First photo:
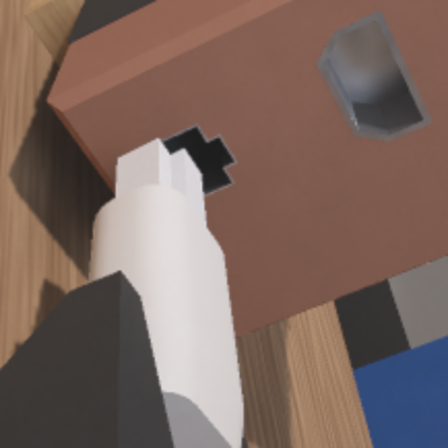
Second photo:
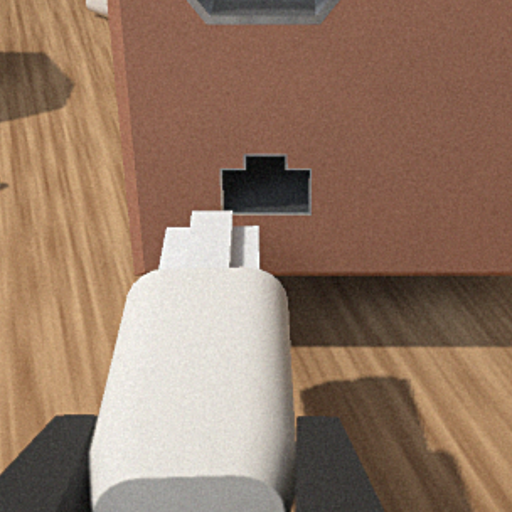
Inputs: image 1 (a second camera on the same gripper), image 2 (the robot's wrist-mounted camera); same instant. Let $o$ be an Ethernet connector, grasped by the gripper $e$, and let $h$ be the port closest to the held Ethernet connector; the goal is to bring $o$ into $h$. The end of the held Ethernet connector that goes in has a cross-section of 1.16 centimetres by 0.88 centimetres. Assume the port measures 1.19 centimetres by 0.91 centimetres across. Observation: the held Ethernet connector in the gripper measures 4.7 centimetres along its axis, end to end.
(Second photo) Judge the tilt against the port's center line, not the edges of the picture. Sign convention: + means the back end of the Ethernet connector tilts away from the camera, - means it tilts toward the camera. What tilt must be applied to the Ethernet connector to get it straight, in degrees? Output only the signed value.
+5.0
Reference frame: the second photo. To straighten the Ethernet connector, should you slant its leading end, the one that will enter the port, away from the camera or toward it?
toward
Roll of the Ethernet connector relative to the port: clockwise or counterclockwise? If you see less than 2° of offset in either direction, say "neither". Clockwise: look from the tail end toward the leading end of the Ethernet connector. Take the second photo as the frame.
neither
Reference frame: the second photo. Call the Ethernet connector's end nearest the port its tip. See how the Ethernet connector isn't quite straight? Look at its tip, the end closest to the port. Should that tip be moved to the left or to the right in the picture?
Right
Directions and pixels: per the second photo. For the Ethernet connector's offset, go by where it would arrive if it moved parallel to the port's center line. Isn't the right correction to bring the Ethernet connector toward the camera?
Yes
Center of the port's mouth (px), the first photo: [195, 163]
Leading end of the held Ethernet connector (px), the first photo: [158, 177]
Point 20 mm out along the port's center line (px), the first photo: [190, 242]
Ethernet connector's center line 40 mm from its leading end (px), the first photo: [164, 395]
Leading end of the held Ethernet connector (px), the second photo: [213, 248]
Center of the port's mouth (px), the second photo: [266, 192]
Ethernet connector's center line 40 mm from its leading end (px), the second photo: [194, 470]
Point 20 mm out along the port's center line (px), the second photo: [261, 277]
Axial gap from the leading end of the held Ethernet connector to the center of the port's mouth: 10.9 mm
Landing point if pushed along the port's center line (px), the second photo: [219, 204]
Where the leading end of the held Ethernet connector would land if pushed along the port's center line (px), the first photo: [164, 137]
